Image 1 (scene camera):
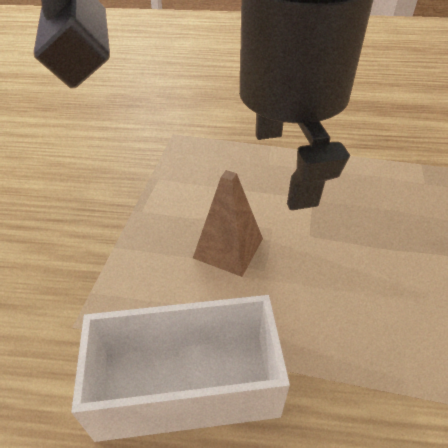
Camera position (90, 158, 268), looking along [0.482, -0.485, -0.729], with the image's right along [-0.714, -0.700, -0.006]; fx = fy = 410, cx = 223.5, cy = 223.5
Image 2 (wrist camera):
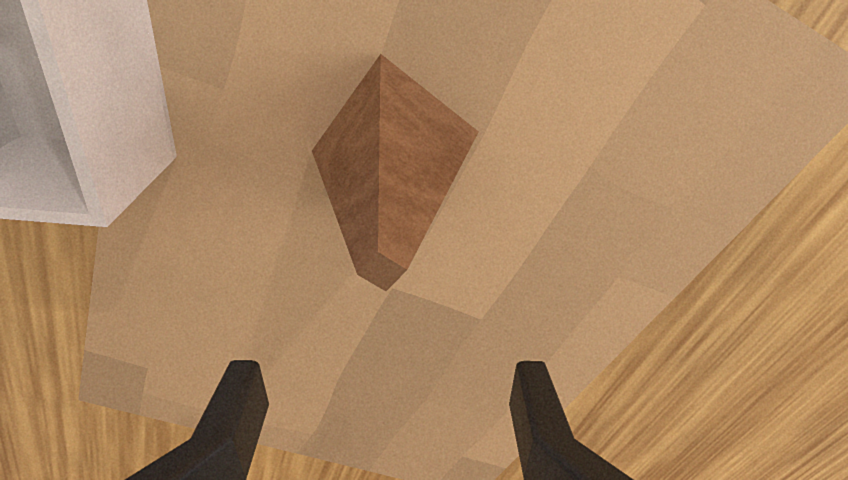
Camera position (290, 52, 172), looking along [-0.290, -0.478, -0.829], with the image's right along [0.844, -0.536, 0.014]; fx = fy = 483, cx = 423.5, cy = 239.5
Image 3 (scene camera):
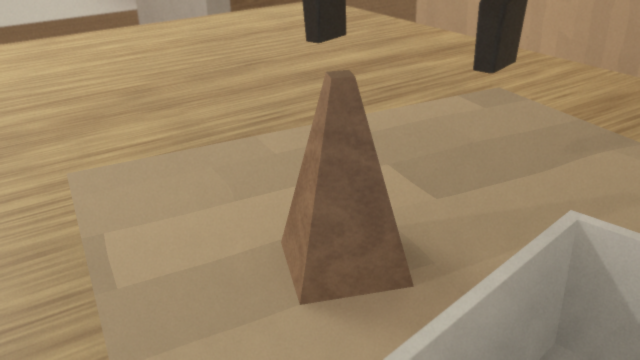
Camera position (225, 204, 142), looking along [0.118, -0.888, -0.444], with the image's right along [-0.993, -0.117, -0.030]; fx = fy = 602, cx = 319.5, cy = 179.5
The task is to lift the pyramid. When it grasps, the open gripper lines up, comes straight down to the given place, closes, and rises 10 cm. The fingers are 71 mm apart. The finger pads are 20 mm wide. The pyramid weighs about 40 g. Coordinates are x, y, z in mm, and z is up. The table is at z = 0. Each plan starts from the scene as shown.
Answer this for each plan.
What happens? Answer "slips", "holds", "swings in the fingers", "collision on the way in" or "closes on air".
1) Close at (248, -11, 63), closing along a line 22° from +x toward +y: holds
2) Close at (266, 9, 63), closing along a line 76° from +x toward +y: slips
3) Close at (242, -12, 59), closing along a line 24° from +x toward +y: holds
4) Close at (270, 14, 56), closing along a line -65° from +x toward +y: closes on air
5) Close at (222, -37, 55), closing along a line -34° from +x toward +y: closes on air
